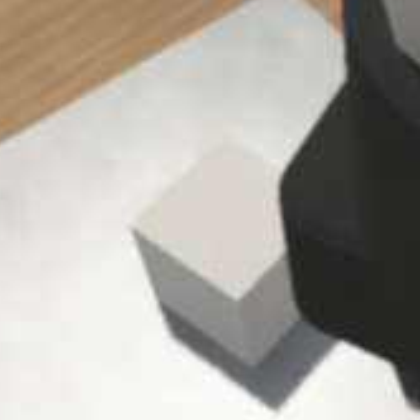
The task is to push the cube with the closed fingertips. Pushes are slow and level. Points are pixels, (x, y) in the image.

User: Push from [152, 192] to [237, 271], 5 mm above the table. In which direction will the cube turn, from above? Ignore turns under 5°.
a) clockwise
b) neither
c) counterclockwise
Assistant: b
